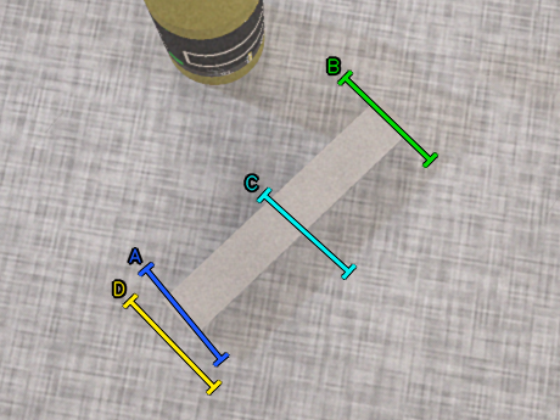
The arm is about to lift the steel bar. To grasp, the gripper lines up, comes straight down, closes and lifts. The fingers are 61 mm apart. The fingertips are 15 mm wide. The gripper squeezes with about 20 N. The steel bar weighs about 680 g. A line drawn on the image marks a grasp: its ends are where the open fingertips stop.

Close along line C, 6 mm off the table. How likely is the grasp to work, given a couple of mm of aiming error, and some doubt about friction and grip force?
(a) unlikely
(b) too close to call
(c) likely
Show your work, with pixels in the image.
Open fingertips: [264, 195] and [348, 271]
Way in: clear.
The fingers overlap it by 18 mm from their tips.
Width at the pads: 23 mm
Once gripped, the pads press on it head-on.
Weight: about 680 g
Center of mass: [288, 215], 0 mm horizontally from the middle of where it's gripped
The pads can hold that.
Answer: c
